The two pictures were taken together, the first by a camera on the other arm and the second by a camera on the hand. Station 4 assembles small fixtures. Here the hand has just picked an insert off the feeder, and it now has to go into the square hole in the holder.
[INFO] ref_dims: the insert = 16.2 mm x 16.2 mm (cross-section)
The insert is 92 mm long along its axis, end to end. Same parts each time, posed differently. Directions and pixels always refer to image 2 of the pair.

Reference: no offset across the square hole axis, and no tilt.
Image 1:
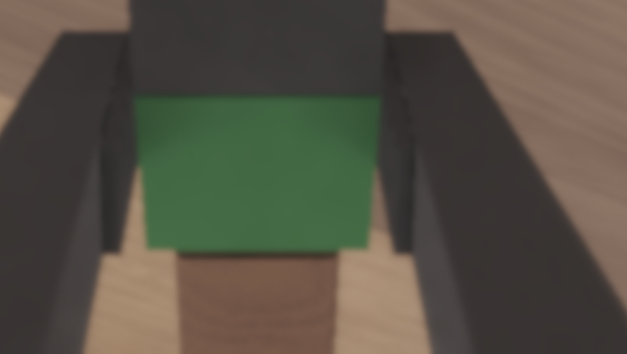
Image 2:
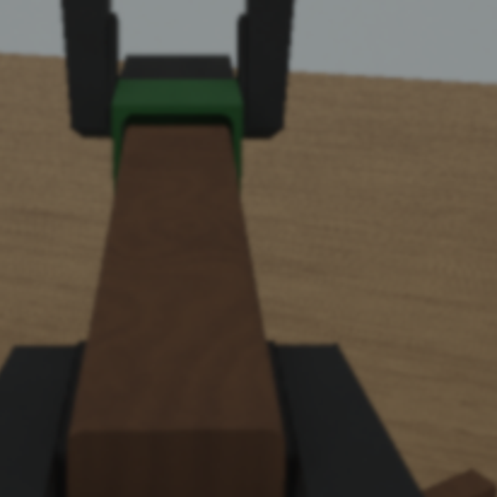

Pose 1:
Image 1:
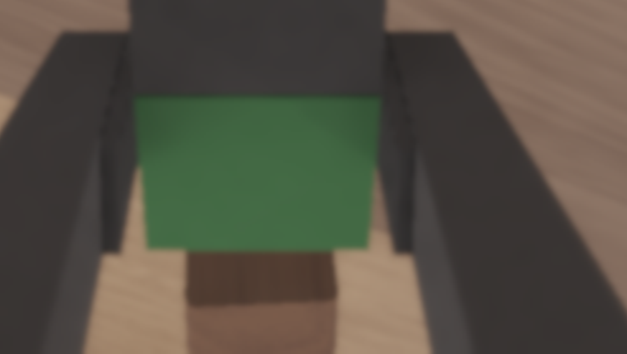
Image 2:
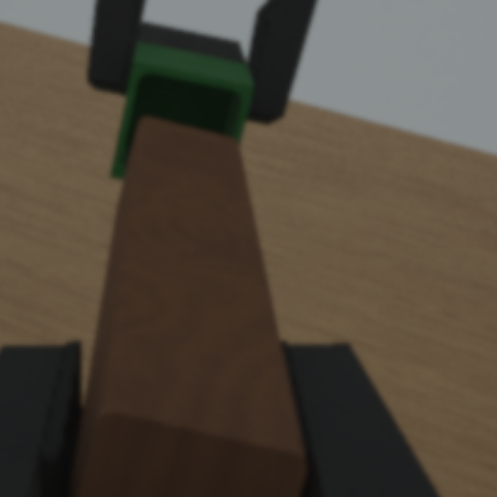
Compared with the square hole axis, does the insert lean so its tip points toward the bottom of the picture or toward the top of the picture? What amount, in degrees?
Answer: 0 deg
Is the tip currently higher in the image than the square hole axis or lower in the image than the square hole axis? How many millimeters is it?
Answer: lower, 3.0 mm
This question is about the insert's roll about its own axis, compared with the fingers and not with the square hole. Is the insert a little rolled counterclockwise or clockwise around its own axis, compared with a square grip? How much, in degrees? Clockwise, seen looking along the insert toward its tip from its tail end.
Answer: clockwise, 15 deg
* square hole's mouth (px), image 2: (181, 132)
